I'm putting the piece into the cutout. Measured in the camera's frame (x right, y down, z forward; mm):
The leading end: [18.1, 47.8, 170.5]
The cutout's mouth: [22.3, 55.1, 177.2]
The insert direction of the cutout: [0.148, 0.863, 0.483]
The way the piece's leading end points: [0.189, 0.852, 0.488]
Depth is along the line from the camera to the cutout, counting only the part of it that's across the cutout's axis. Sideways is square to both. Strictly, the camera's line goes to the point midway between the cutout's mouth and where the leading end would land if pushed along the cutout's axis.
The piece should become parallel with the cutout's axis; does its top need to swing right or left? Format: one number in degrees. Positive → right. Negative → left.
2
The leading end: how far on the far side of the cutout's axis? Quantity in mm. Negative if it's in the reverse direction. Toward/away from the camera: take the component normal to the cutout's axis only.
-2.3
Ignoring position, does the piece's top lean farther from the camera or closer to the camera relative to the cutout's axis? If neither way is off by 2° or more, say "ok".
ok
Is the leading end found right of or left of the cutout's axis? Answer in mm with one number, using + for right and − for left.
-2.7
